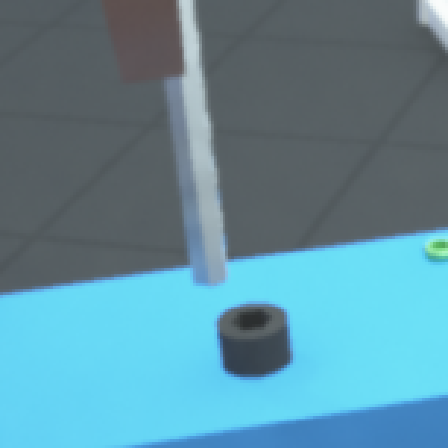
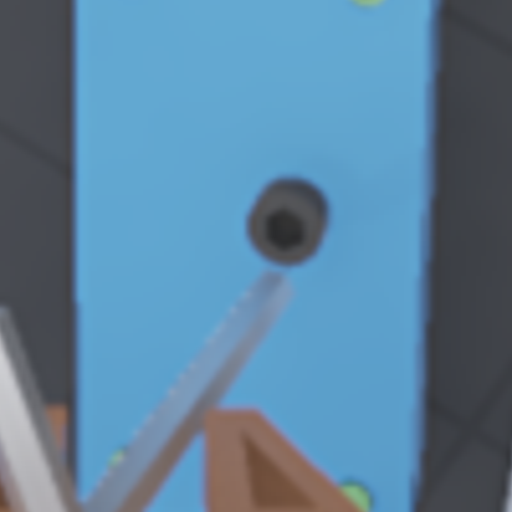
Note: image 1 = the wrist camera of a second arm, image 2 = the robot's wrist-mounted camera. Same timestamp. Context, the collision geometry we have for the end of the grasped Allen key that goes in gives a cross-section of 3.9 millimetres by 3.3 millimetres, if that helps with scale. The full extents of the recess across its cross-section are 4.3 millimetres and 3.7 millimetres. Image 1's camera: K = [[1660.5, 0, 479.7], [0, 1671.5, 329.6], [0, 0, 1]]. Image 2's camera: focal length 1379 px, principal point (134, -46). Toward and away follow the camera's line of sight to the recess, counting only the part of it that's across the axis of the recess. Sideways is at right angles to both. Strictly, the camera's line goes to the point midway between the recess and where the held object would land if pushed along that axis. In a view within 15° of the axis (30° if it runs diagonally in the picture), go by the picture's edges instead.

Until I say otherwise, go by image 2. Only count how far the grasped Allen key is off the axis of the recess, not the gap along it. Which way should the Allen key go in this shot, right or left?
It should go left.
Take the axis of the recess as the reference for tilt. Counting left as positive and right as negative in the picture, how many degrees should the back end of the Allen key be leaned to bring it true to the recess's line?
-5.2°
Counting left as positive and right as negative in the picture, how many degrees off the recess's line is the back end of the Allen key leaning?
5.2°
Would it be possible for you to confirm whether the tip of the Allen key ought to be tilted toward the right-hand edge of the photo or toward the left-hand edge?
It ought to be tilted toward the left-hand edge.
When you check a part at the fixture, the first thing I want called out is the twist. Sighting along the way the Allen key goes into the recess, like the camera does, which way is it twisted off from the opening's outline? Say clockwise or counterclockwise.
counterclockwise
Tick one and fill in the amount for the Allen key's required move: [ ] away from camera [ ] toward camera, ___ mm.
Toward camera, 3.2 mm
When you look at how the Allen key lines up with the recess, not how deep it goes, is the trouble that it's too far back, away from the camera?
Yes
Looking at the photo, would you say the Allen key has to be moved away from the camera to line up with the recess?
No
